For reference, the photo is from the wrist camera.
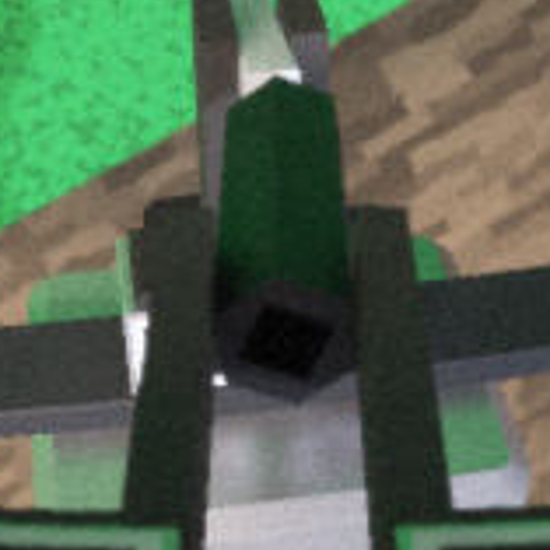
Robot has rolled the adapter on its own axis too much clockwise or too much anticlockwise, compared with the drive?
clockwise

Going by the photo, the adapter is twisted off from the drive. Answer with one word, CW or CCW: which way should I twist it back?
CCW

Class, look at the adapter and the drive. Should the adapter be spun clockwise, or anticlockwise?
anticlockwise

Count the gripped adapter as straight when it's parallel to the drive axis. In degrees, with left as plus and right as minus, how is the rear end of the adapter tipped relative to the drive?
+8.4°

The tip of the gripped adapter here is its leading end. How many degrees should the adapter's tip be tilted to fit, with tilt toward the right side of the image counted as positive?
-8.4°

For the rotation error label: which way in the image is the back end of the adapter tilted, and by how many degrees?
Left, 8.4°
